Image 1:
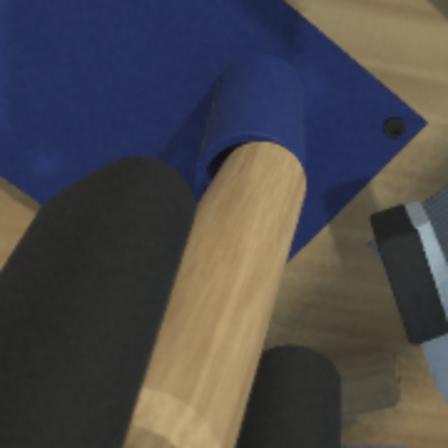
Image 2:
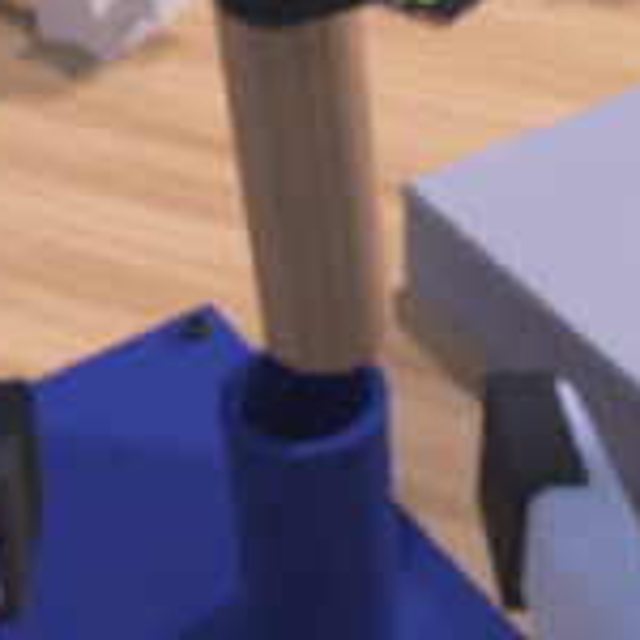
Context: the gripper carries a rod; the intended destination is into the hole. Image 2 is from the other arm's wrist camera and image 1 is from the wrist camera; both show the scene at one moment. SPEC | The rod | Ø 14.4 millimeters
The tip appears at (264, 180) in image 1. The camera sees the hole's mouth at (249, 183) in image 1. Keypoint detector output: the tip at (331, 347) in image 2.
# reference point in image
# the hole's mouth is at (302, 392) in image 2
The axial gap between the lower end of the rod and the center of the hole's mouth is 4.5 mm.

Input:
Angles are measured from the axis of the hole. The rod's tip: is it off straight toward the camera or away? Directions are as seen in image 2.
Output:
Toward, by 10.7°.
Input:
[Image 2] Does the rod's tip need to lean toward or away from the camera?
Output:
It needs to lean away from the camera.
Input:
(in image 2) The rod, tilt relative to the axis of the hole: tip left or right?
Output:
right
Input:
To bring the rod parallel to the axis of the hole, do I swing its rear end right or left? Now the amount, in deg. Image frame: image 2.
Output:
right, 2.8°
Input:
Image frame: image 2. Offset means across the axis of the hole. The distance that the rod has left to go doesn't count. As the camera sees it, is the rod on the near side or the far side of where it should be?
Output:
the far side
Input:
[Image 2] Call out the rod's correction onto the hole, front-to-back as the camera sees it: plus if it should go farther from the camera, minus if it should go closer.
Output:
-2.0 mm
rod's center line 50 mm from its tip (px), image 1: (195, 334)
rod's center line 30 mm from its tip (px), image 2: (298, 94)
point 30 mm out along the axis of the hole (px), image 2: (283, 171)
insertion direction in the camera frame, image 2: [0.06, 0.76, 0.65]
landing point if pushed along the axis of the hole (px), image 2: (333, 377)
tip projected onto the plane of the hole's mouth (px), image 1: (265, 167)
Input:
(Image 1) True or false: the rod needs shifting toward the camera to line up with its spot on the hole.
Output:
False
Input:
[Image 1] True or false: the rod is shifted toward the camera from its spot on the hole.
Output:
True
